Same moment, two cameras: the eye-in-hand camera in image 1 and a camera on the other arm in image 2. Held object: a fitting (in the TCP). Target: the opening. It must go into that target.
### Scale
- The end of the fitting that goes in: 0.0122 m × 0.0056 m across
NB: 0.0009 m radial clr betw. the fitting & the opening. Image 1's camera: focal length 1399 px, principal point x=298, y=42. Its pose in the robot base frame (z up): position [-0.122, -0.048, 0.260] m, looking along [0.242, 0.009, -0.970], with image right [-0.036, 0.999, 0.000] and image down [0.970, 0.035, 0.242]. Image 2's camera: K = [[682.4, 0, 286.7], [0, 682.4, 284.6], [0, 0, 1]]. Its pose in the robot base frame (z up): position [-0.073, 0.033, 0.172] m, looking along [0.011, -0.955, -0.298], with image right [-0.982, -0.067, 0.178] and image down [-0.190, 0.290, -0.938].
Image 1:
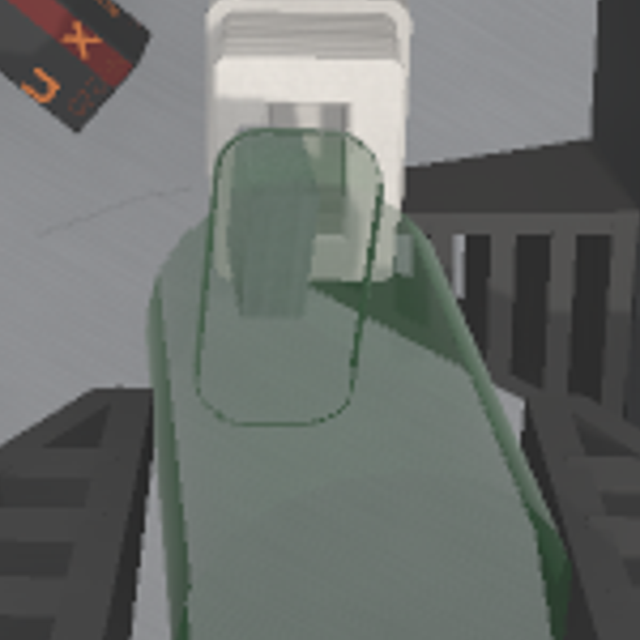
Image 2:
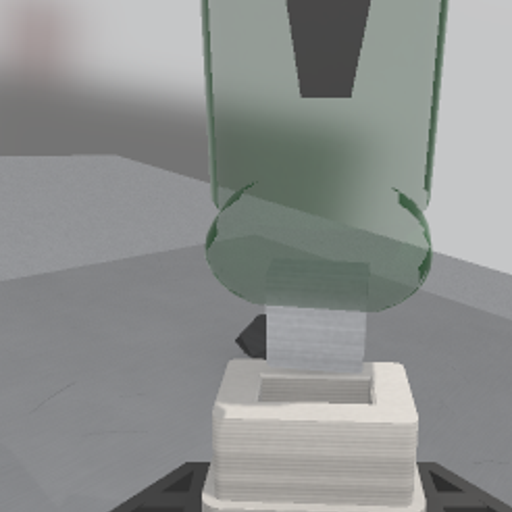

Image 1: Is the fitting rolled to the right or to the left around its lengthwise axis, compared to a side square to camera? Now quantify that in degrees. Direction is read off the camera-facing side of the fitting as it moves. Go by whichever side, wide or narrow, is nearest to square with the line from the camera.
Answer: right, 18.2°

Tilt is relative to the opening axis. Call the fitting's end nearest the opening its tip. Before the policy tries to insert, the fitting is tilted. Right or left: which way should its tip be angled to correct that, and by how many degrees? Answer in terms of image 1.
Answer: Right, 8.9 degrees

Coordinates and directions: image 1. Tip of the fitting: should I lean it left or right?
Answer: Right.

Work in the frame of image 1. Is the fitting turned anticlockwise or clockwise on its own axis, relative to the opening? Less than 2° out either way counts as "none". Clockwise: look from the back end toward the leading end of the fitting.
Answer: clockwise
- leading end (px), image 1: x=260, y=182
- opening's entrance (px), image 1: x=306, y=173
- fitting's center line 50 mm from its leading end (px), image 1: x=363, y=588
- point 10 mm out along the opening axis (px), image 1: x=306, y=229
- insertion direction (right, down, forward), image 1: [0.01, -0.41, 0.91]
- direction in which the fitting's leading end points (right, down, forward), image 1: [-0.15, -0.40, 0.90]
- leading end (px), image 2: x=316, y=359
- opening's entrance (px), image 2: x=315, y=387
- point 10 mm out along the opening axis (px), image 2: x=316, y=312
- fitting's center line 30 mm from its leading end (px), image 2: x=321, y=129
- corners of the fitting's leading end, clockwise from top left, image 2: x=275, y=345, x=362, y=352, x=360, y=373, x=269, y=366
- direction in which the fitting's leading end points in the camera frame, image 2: [0.00, 0.90, 0.44]
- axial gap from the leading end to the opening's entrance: 2 mm
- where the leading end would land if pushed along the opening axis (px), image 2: x=316, y=373
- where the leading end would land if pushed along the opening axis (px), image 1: x=261, y=171

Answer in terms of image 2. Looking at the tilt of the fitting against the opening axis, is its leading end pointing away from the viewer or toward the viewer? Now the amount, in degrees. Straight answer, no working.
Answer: away, 8.9°

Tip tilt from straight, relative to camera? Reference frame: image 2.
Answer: 8.9° away from the camera.
